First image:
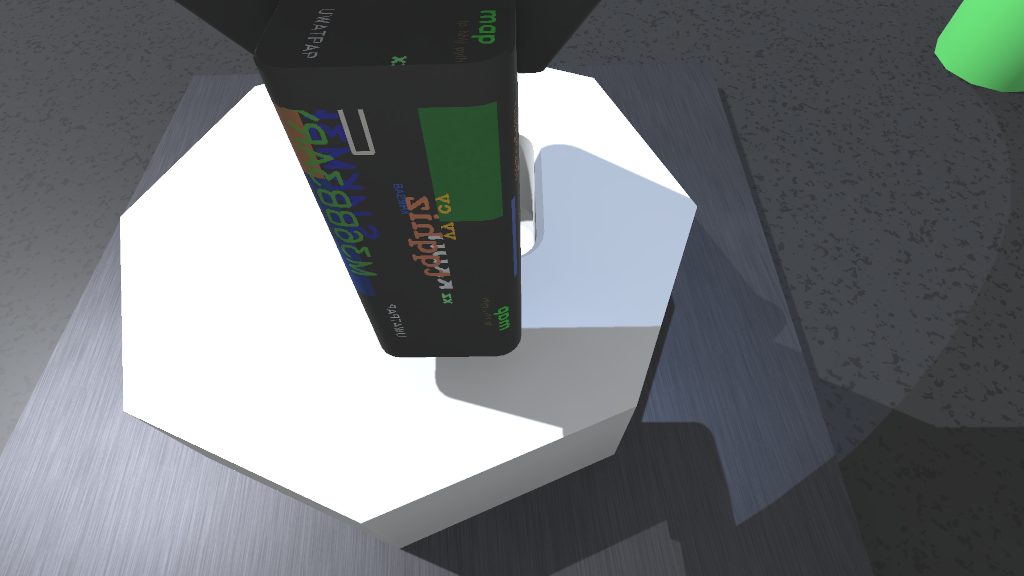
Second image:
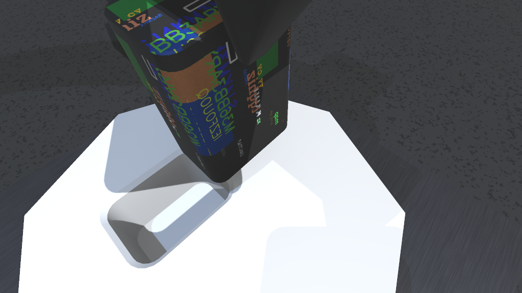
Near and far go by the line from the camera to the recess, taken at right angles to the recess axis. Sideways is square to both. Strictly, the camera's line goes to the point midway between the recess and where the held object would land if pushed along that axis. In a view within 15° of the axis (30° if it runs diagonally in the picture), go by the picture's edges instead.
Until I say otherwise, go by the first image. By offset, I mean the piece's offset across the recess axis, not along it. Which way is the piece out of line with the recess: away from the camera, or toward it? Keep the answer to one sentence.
It is out of line toward the camera.
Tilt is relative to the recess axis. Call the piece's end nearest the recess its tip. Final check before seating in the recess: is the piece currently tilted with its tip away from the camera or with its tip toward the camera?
It is tilted with its tip 3° toward the camera.
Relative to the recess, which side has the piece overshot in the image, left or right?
Left
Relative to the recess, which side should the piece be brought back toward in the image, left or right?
Right
